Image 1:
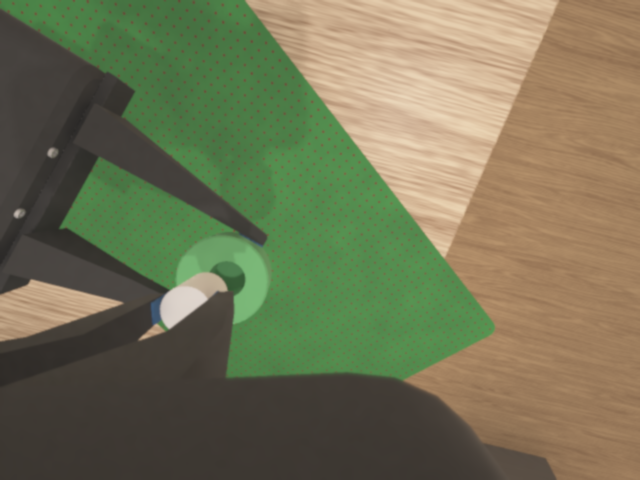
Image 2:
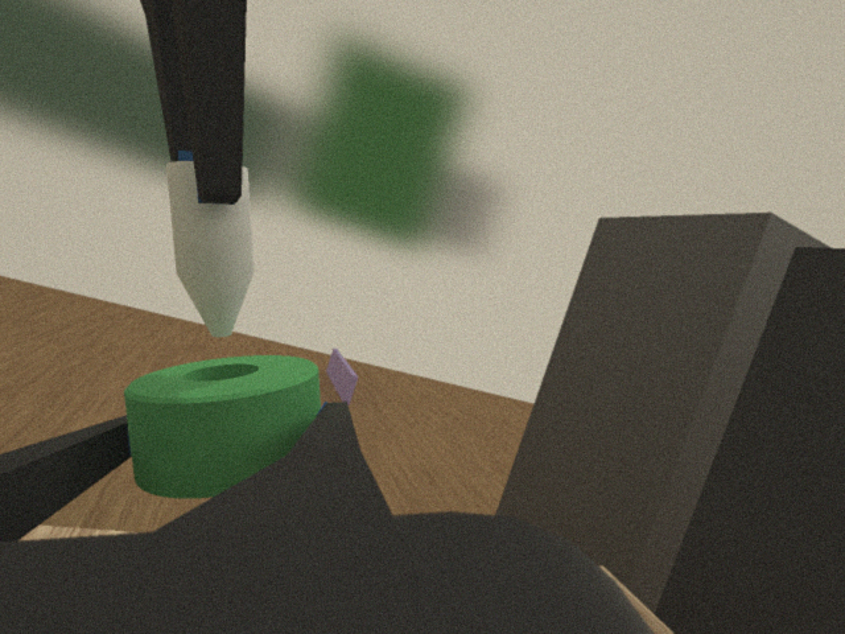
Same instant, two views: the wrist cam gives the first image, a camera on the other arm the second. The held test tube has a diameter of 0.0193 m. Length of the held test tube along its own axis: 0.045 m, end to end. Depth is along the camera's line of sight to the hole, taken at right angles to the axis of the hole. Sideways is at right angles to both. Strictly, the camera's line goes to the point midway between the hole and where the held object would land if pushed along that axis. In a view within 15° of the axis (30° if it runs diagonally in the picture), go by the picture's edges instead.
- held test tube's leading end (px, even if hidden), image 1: (216, 284)
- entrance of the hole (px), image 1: (226, 279)
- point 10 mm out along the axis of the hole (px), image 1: (223, 283)
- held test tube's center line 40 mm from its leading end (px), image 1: (189, 307)
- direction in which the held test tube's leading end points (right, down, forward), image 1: [-0.03, -0.11, 0.99]
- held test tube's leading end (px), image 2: (221, 335)
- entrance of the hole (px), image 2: (222, 371)
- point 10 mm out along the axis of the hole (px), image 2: (219, 337)
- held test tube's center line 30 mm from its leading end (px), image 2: (212, 224)
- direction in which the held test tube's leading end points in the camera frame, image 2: [0.01, 0.99, 0.16]
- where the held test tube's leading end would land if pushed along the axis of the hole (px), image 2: (225, 373)
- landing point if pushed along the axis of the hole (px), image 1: (220, 279)
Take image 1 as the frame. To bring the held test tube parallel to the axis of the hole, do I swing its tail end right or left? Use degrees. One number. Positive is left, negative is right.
-2.3
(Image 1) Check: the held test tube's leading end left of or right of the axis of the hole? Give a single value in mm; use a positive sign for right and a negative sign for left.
-3
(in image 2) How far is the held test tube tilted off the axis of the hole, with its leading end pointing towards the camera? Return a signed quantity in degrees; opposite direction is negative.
-2.2
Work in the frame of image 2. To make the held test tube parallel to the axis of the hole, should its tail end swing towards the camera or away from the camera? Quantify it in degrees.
away, 2.2°
